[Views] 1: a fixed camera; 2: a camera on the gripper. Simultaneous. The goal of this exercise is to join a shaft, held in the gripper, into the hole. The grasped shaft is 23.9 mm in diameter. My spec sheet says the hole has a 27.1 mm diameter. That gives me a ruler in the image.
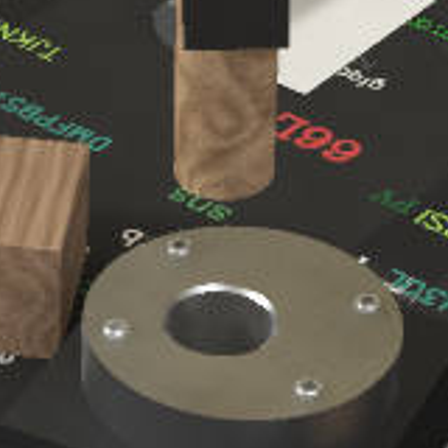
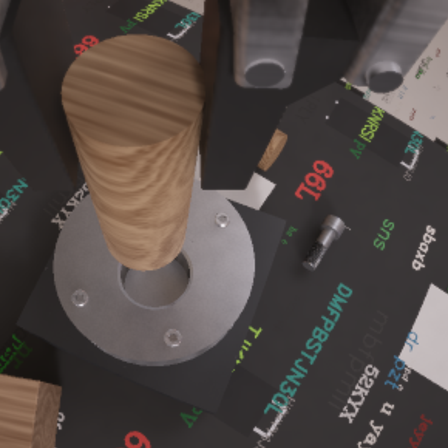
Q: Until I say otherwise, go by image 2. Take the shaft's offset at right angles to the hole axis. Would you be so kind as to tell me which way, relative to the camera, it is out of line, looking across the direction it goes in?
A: Toward the camera

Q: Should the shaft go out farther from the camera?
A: Yes

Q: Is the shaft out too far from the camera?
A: No

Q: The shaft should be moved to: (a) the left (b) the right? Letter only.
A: b

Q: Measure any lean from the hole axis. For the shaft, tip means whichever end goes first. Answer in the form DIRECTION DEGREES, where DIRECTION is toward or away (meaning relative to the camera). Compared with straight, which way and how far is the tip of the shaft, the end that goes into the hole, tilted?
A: away 2

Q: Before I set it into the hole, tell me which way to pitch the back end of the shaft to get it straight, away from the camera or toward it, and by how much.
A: Away from the camera by 2°

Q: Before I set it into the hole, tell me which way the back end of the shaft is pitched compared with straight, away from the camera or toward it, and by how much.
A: Toward the camera by 2°
